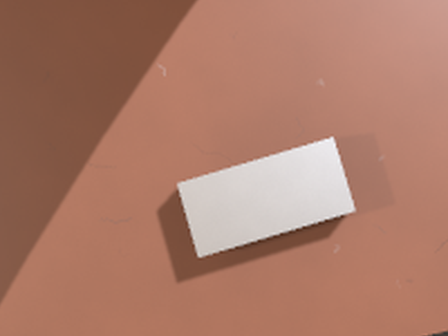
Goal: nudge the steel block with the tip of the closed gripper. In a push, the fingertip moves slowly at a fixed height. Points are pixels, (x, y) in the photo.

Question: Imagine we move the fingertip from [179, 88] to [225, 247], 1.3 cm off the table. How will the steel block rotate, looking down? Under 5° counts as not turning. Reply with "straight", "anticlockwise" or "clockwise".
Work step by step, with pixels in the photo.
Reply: In the photo, it goes mostly down.
The center of mass is at [266, 196].
The push's line passes left of the center of mass.
Pushing down, left of the center of mass, turns it counterclockwise.
Answer: anticlockwise
